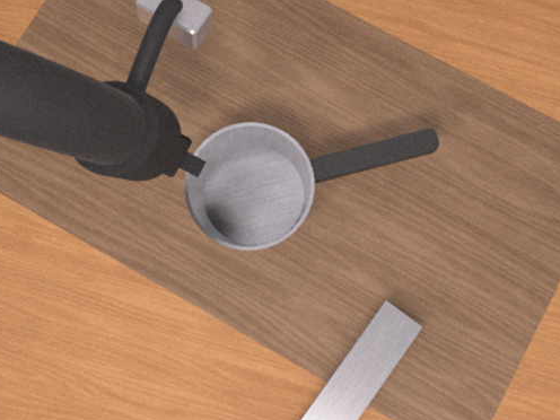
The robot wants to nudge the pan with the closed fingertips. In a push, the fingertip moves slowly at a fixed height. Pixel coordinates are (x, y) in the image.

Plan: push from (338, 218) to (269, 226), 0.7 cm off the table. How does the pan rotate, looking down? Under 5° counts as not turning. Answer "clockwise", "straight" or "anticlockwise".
clockwise
